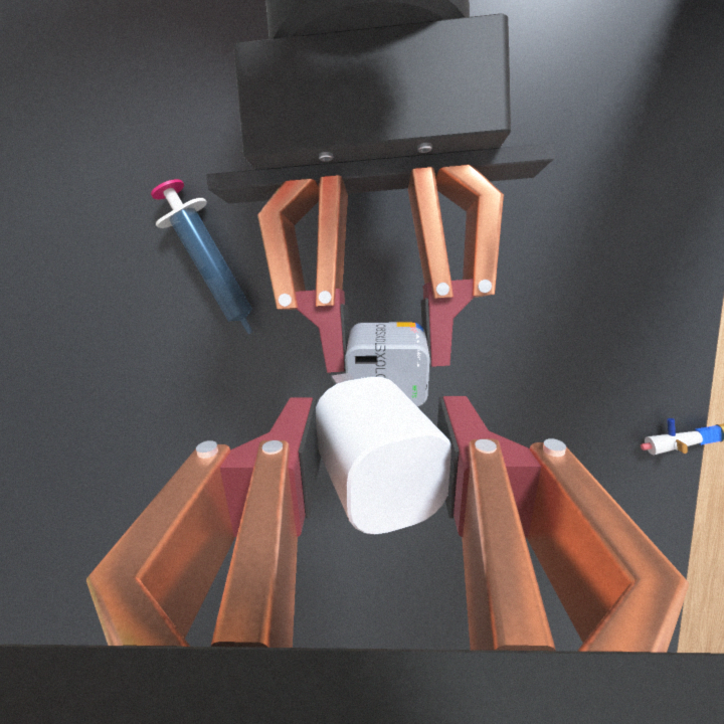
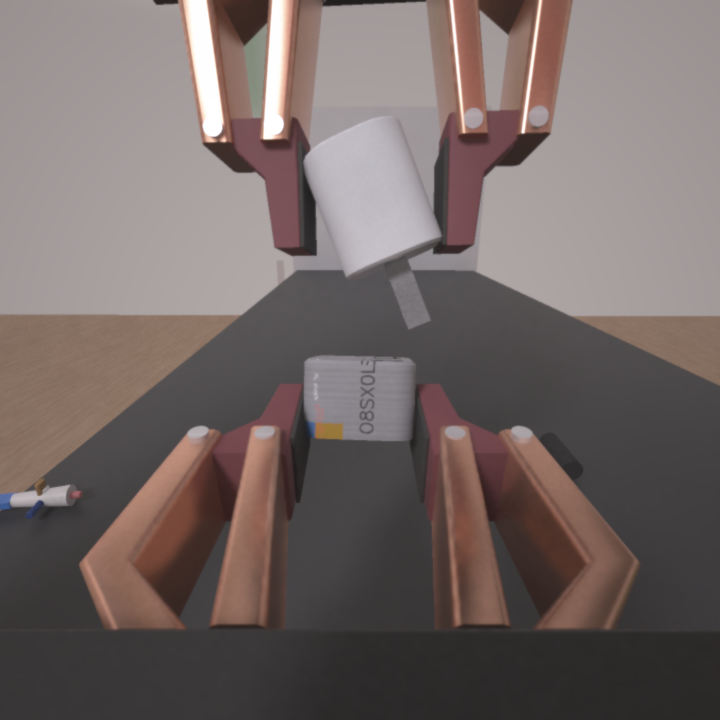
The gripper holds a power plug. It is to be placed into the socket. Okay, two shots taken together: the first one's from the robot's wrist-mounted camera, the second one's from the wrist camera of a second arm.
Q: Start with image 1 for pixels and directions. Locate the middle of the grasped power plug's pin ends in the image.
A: [340, 392]
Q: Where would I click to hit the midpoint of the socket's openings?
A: [366, 375]
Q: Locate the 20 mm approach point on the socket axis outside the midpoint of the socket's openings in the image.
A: [364, 407]
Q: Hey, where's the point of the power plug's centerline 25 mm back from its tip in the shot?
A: [365, 430]
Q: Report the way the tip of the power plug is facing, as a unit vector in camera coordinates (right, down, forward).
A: [-0.34, -0.38, 0.86]
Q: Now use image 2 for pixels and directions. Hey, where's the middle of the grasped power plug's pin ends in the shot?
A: [418, 324]
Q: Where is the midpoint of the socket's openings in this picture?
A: [387, 359]
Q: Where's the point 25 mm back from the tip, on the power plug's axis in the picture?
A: [386, 240]
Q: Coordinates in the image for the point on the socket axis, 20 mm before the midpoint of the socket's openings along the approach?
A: [389, 288]
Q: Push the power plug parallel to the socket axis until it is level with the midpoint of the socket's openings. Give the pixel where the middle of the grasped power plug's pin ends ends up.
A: [417, 360]
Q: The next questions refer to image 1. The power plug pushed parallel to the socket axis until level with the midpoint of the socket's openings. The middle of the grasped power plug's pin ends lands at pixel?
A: [343, 377]
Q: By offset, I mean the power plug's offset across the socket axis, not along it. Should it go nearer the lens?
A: Yes
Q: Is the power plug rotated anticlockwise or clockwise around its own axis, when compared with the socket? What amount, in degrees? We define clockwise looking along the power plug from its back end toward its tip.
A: 2° clockwise
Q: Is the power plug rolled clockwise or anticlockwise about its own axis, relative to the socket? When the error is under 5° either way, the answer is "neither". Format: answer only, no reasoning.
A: neither
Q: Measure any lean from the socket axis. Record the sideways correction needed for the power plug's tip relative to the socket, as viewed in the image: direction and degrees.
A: Right, 22°
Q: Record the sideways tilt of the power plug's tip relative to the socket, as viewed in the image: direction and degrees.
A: Left, 22°
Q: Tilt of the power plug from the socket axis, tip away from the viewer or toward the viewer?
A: Away
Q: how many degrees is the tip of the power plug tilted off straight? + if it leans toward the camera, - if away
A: -9°
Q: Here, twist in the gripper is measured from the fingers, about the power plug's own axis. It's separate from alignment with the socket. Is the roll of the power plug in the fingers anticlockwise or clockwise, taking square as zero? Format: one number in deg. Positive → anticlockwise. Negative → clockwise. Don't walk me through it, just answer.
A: -1
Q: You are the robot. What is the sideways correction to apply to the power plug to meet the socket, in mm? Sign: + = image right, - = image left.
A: +8 mm
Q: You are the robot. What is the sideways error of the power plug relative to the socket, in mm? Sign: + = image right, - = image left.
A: -8 mm
